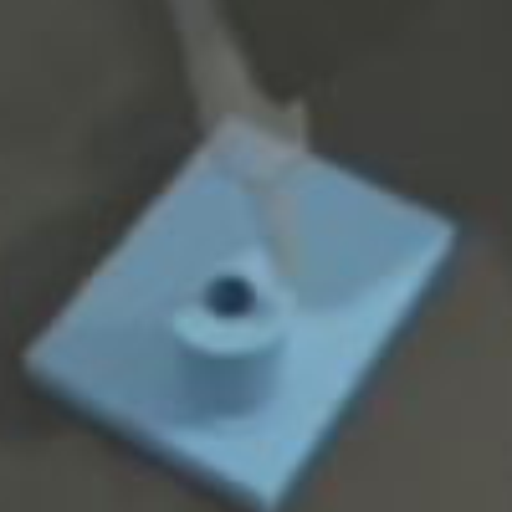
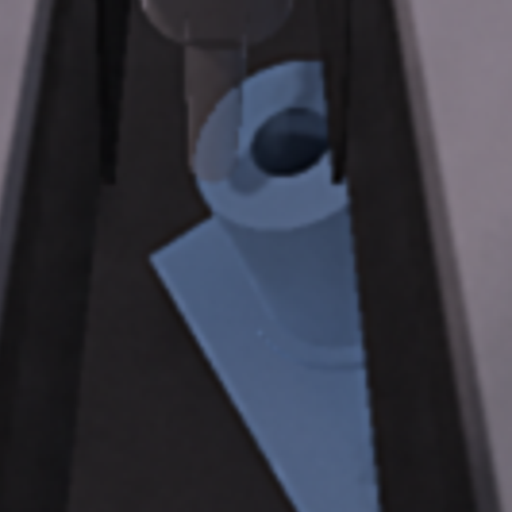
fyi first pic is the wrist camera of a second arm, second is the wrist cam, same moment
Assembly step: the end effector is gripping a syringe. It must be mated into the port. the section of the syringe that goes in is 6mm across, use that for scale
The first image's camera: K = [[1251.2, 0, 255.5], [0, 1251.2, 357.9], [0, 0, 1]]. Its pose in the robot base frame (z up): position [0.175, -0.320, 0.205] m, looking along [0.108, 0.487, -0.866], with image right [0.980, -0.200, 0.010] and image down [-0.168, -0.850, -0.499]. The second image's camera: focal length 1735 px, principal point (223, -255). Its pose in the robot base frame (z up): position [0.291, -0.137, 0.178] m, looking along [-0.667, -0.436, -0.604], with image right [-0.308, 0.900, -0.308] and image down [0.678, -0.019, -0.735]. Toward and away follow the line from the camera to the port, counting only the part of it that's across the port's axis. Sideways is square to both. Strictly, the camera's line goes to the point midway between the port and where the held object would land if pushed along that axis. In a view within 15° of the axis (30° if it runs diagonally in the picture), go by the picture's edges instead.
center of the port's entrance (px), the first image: (229, 296)
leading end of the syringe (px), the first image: (286, 281)
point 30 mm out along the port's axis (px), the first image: (228, 182)
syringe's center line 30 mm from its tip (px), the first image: (253, 121)
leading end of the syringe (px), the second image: (213, 163)
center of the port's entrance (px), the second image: (290, 141)
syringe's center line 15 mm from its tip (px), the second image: (215, 64)
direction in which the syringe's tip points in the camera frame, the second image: [-0.02, 0.78, 0.62]
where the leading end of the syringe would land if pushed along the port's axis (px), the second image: (235, 205)
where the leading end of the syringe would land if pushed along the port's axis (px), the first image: (284, 306)
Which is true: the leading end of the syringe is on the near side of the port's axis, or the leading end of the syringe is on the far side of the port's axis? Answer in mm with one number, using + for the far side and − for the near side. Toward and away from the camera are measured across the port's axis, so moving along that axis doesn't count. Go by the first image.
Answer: -1.8
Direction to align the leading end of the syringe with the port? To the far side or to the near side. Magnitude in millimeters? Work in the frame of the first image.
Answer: far side, 1.8 mm
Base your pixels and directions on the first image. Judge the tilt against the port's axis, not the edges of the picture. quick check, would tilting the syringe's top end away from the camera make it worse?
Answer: yes
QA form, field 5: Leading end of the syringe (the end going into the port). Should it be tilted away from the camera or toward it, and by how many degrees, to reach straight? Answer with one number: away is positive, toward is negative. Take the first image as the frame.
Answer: 16°
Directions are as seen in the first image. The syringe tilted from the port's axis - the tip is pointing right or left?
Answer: right
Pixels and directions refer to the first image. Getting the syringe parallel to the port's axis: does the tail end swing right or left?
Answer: right
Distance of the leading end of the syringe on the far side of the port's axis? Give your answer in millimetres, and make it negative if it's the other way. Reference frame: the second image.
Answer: -4.1
